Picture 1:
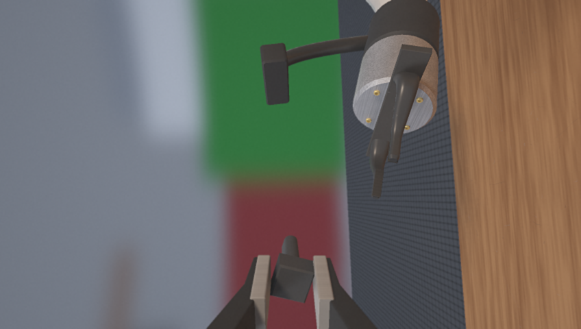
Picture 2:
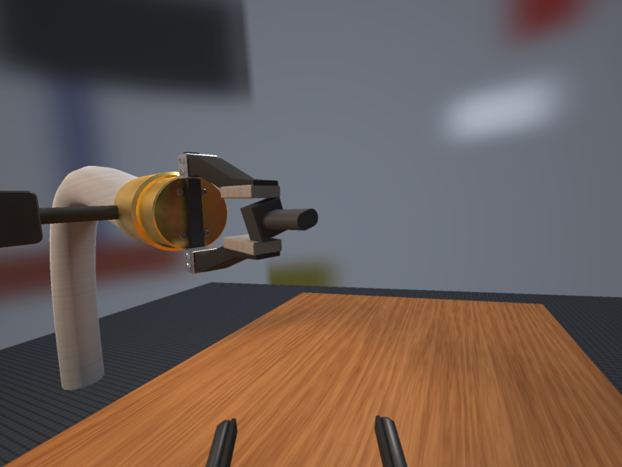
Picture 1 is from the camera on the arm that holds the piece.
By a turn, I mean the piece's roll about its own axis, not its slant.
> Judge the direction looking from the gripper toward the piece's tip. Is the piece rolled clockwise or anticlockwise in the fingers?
clockwise

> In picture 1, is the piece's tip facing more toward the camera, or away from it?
away
